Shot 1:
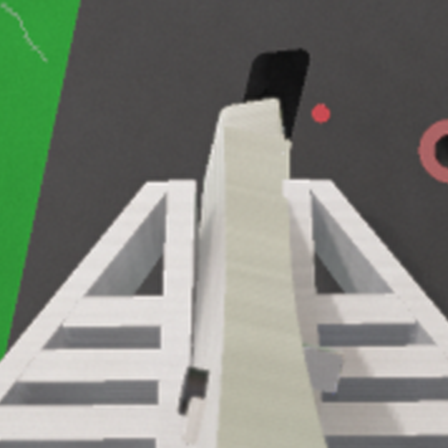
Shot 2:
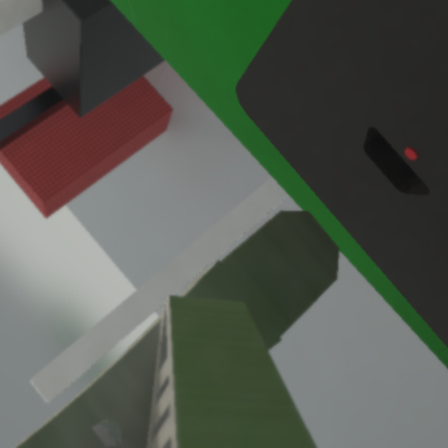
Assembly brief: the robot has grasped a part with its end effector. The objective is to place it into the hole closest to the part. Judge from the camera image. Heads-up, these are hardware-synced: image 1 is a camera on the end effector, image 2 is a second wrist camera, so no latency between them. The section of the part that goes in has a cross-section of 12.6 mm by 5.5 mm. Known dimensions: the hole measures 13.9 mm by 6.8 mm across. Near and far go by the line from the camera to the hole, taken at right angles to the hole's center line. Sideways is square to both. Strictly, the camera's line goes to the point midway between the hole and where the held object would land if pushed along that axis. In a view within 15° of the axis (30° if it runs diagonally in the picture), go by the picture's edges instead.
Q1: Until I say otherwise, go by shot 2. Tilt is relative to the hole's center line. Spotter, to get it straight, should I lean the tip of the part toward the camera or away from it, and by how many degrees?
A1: Toward the camera, 13°

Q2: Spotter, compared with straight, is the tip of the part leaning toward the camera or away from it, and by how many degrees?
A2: Away from the camera, 13°
